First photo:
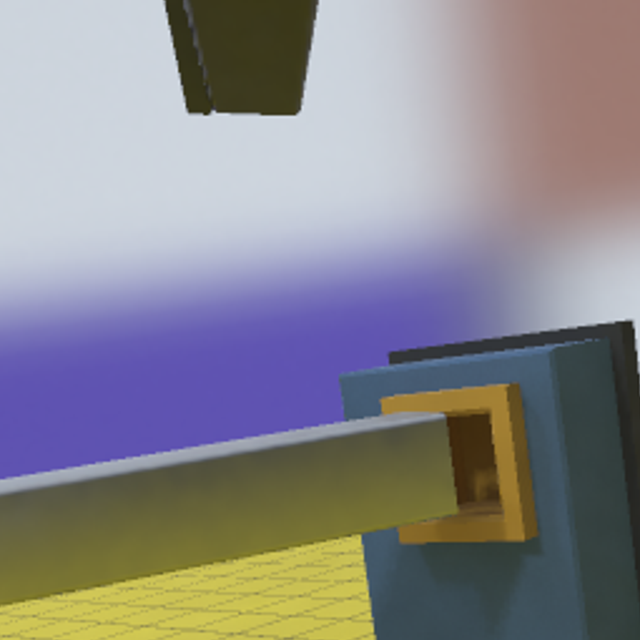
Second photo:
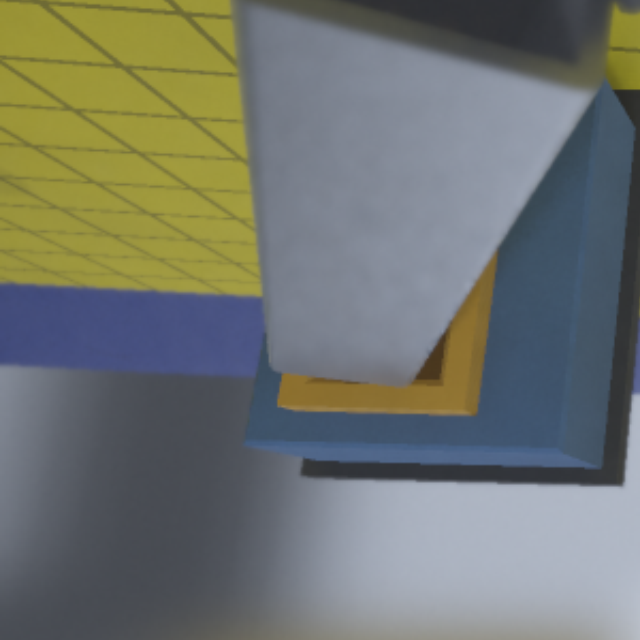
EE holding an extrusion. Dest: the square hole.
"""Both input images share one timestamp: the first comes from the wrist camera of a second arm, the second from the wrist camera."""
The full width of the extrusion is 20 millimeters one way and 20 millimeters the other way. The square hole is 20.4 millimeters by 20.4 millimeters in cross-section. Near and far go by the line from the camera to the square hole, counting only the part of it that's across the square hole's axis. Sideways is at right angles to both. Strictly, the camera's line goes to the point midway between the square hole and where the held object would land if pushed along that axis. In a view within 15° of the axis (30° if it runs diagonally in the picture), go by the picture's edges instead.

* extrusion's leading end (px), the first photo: (429,462)
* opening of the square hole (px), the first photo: (450,467)
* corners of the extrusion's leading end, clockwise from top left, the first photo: (402,411), (445,412), (458,516), (415,508)
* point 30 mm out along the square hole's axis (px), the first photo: (360,492)
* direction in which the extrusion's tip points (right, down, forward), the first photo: [0.92, -0.18, 0.34]
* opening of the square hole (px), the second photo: (384,317)
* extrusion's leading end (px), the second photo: (353,318)
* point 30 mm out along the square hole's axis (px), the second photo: (278,263)
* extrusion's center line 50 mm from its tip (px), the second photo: (374,230)
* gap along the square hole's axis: 0.8 cm
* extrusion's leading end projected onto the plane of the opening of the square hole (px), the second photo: (377,330)
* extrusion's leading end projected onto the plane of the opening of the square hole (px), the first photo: (452,456)
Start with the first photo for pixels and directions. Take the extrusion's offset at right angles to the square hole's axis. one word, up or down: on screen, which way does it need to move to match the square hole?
down
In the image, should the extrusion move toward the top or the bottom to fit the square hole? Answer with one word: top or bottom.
bottom
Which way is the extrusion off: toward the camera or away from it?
Toward the camera, 1 mm.
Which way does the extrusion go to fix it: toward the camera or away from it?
Away from the camera, 1 mm.
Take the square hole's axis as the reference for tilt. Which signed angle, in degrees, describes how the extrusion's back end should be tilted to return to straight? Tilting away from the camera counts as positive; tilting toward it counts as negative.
-30°
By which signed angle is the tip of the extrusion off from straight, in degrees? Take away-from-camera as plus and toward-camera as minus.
-30°
